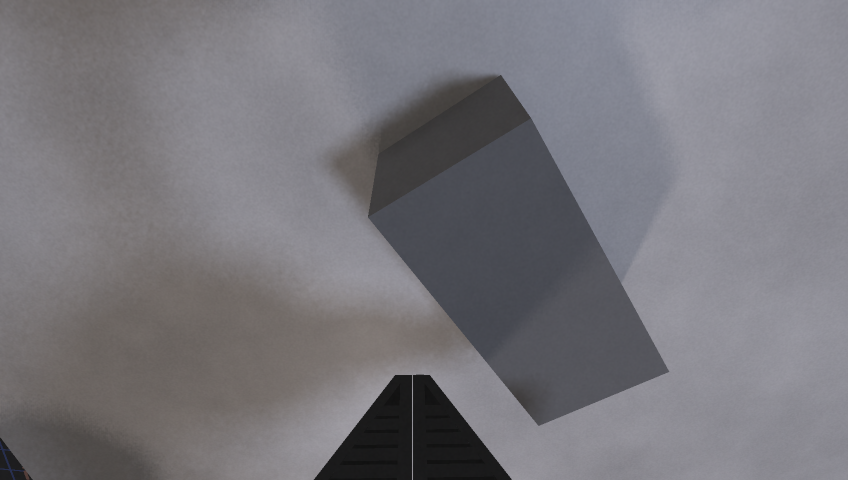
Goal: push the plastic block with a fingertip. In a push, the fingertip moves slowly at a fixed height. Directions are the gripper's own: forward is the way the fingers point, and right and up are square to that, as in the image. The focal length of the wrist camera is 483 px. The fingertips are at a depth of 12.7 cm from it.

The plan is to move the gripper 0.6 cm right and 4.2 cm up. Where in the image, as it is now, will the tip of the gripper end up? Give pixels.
(437, 249)

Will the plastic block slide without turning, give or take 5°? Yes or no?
No

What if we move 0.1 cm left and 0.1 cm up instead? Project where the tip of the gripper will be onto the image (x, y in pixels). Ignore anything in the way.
(408, 380)

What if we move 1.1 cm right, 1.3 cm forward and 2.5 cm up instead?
(454, 278)

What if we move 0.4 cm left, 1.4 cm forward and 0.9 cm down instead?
(399, 369)

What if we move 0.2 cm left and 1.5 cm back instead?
(402, 432)

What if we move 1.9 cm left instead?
(338, 384)

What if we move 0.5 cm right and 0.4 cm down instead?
(431, 395)
